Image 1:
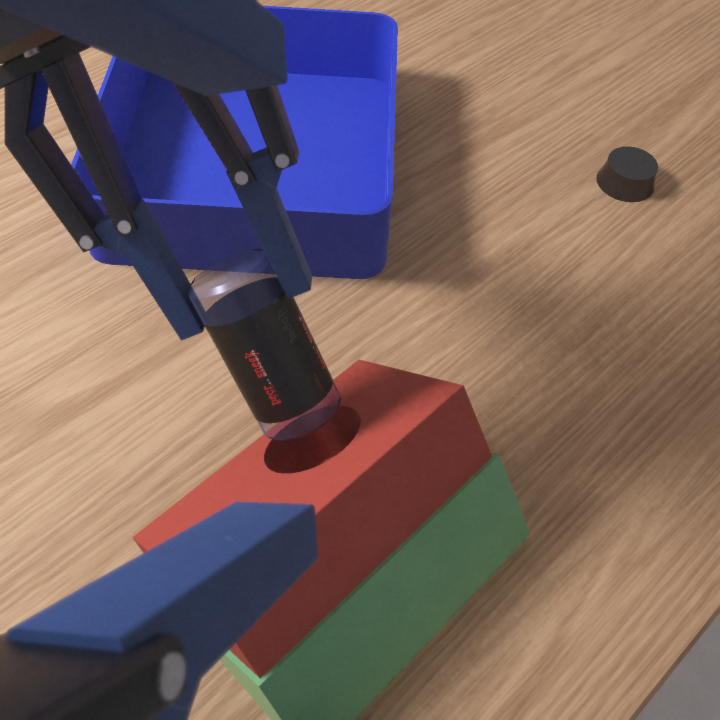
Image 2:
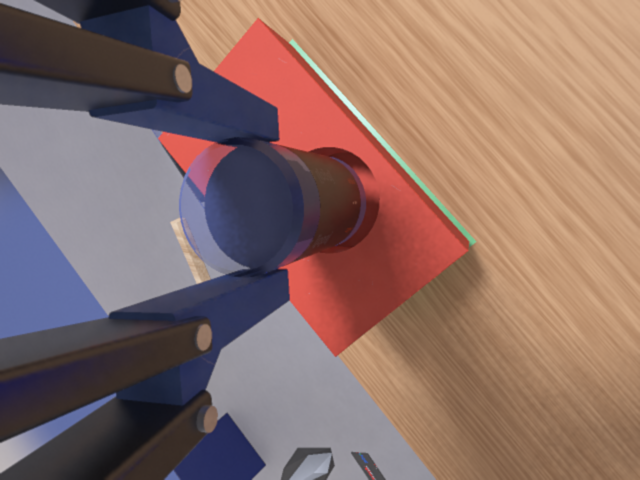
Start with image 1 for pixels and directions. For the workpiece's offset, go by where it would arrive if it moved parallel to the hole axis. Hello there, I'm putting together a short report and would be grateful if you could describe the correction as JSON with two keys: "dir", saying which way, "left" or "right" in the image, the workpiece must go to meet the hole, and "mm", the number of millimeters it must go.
{"dir": "left", "mm": 1.0}
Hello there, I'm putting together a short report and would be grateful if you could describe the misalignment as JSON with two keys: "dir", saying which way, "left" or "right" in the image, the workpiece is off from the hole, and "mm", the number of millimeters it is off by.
{"dir": "right", "mm": 1.0}
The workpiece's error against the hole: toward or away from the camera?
Away
